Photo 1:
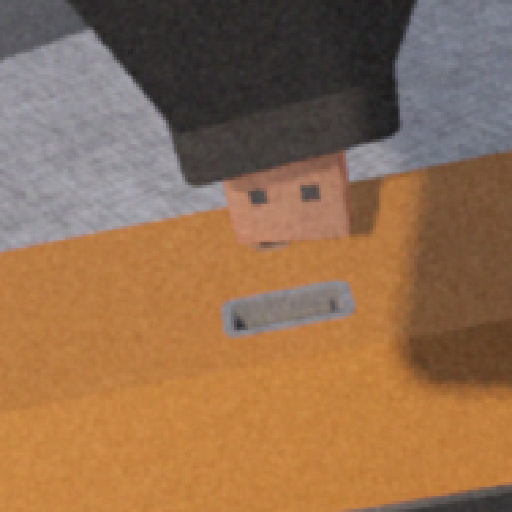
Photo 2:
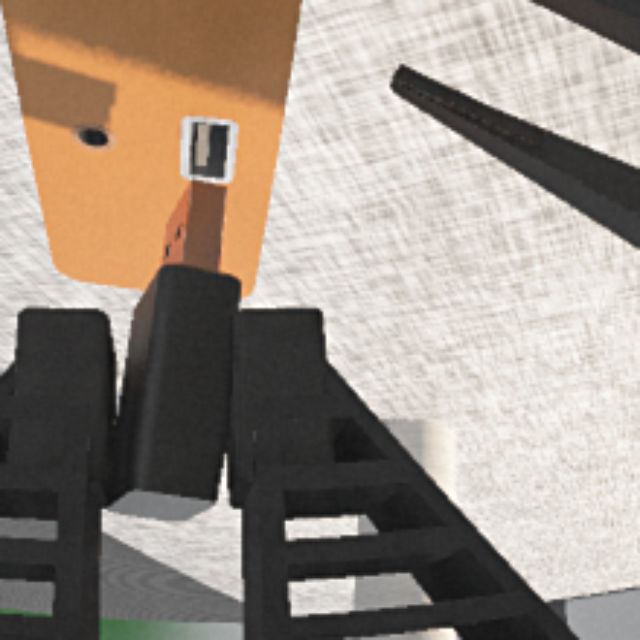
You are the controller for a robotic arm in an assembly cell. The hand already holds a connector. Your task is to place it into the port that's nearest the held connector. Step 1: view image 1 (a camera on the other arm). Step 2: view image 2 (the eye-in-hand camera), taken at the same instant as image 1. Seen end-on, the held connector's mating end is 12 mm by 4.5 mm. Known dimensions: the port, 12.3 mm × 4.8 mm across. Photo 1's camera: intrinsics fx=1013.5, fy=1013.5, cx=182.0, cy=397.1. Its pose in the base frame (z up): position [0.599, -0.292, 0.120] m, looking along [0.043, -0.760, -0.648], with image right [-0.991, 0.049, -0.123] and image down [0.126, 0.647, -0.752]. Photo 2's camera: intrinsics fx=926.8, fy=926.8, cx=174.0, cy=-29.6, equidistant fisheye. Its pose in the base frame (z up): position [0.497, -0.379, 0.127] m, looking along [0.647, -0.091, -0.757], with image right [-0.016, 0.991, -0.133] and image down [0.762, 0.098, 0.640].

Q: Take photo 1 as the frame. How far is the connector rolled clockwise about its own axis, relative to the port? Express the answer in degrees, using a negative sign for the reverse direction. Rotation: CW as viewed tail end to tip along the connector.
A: 14
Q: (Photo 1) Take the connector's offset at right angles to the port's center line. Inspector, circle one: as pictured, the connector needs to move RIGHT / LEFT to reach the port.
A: Left
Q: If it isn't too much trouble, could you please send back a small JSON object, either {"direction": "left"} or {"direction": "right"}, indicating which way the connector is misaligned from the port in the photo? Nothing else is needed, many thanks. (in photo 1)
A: {"direction": "right"}
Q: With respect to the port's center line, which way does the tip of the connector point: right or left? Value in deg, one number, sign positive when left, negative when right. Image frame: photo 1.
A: -2
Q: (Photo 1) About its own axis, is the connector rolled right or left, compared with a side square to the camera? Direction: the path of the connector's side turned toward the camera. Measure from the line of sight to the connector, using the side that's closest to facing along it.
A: Left
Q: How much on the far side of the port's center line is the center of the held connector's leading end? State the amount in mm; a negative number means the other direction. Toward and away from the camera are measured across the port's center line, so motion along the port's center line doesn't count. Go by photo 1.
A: 1
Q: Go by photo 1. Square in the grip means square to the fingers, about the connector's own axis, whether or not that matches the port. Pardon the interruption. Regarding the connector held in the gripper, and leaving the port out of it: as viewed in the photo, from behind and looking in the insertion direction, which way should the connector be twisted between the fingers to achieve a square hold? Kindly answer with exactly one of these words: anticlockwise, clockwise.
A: anticlockwise
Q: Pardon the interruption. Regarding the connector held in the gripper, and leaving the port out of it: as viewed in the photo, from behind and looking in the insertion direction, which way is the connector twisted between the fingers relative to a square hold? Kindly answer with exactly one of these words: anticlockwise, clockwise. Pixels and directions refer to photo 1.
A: clockwise
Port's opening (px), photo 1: x=287, y=308
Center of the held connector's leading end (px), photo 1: x=295, y=229
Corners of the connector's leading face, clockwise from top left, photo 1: x=242, y=221, x=353, y=212, x=350, y=237, x=236, y=246
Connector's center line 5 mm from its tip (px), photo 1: x=287, y=188
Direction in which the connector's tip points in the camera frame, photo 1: [0.22, 0.72, 0.66]
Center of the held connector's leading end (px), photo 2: x=196, y=204
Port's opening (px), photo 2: x=208, y=151
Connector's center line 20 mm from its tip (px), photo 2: x=177, y=358
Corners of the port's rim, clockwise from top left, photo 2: x=190, y=120, x=229, y=125, x=224, y=178, x=188, y=174
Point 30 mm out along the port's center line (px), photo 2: x=177, y=367
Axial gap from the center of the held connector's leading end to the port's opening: 10 mm
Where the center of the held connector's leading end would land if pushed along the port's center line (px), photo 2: x=205, y=141
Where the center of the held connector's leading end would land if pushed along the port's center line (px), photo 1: x=305, y=302
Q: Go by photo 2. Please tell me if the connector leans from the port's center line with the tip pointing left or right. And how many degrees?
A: 1° left
